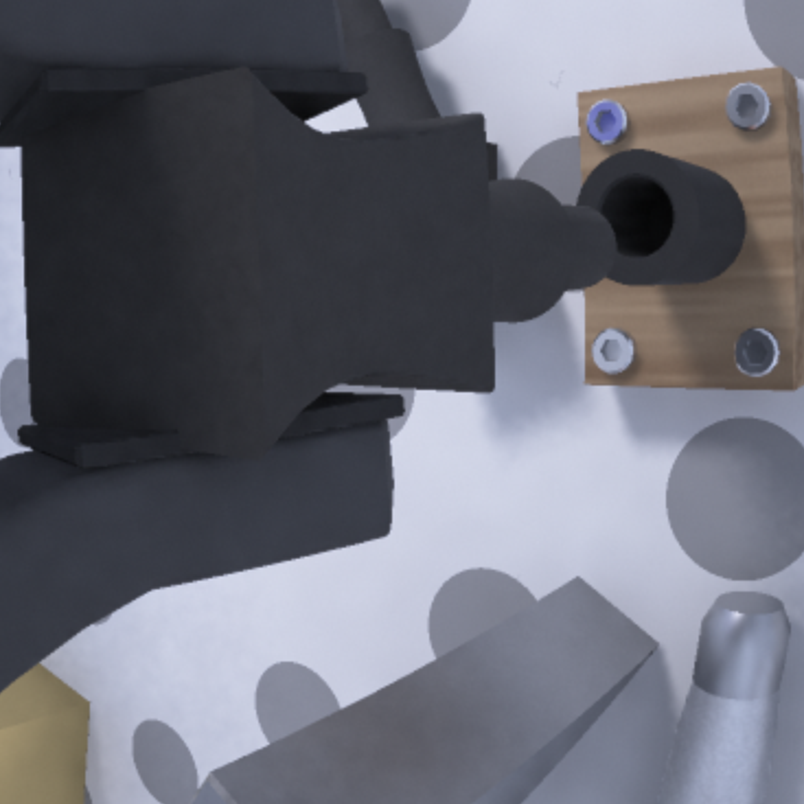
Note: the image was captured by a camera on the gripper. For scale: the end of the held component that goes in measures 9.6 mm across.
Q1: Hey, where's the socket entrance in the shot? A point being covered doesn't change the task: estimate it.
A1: [635, 217]
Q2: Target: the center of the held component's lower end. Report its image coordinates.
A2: [579, 247]
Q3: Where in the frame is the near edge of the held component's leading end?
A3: [615, 250]
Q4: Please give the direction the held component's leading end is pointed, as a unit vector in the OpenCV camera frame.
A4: [0.69, -0.01, 0.73]
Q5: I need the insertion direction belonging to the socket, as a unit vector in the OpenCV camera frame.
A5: [0.71, 0.03, 0.70]
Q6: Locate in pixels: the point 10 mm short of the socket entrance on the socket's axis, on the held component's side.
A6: [604, 213]
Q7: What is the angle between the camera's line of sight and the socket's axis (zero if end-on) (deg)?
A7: 21
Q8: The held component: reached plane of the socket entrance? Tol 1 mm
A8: No
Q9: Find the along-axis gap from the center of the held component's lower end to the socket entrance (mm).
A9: 10.3
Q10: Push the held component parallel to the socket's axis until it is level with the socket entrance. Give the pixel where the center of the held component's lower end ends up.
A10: [613, 248]
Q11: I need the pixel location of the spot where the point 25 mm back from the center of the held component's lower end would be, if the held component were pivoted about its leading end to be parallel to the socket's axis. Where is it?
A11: [471, 241]
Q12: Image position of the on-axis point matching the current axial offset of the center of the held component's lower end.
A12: [603, 212]
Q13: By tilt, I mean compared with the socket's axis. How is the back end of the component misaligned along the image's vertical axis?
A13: Tilted down
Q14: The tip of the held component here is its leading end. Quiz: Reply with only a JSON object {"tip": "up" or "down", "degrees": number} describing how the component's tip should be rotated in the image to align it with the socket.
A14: {"tip": "down", "degrees": 2}
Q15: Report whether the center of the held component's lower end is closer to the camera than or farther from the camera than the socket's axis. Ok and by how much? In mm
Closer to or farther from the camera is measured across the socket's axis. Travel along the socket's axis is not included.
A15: 2.7 mm farther
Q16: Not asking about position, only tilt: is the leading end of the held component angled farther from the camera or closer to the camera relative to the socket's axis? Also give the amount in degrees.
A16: 2 degrees farther
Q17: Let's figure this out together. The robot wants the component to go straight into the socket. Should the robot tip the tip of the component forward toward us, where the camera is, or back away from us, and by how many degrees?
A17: Forward toward us, 2 degrees.
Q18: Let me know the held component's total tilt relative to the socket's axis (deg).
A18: 3
